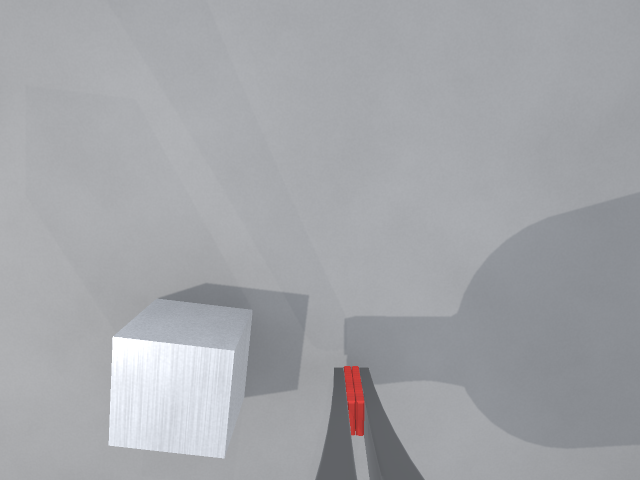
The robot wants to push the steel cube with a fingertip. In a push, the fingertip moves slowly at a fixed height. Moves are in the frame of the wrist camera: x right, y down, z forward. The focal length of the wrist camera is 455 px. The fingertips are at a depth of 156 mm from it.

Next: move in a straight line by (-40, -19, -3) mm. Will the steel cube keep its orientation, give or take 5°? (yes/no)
no

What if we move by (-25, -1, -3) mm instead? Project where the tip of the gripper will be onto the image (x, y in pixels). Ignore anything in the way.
(275, 380)
